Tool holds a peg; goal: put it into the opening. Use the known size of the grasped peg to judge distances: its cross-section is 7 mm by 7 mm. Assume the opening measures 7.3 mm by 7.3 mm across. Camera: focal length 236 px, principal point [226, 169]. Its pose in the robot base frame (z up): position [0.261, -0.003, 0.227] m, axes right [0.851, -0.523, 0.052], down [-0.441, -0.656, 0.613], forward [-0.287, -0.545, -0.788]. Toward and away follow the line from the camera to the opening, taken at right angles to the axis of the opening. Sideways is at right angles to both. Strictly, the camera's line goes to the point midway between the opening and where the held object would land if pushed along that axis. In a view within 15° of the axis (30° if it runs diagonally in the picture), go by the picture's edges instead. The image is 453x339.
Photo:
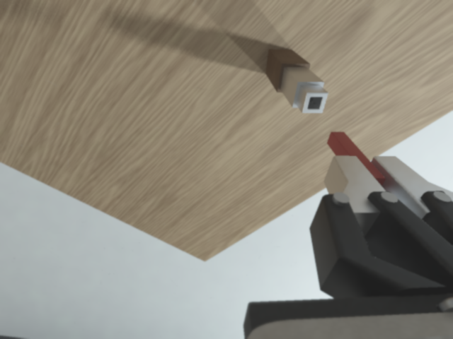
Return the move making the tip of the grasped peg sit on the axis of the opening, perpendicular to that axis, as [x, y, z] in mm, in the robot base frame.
[2.2, 5.2, 0.0]
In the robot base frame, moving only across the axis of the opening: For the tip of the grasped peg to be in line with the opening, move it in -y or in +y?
+y
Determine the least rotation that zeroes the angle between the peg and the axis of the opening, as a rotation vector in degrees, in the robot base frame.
[0, 0, 0]
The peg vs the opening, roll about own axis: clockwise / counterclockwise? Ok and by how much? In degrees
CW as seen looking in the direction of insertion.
Clockwise, 1°
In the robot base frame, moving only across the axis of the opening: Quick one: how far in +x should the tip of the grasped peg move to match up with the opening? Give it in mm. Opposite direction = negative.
2.2
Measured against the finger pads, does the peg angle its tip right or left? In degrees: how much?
Right, 1°
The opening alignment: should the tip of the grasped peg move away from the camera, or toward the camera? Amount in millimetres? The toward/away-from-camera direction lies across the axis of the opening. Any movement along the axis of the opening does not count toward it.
Toward, 4.5 mm
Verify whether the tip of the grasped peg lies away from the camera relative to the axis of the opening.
Yes
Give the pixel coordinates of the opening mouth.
[315, 103]
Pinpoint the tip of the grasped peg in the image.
[335, 137]
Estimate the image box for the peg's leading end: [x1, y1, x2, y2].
[326, 131, 344, 144]
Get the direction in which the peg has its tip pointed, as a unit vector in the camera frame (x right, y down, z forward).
[-0.04, -0.61, 0.79]
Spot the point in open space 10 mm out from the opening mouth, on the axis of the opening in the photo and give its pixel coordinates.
[321, 110]
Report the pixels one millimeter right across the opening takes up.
1.9
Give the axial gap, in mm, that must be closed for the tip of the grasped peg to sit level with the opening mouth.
30.7 mm
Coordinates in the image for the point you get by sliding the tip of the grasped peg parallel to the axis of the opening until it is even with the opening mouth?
[314, 112]
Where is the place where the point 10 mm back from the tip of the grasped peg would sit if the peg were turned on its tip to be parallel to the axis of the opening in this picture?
[344, 148]
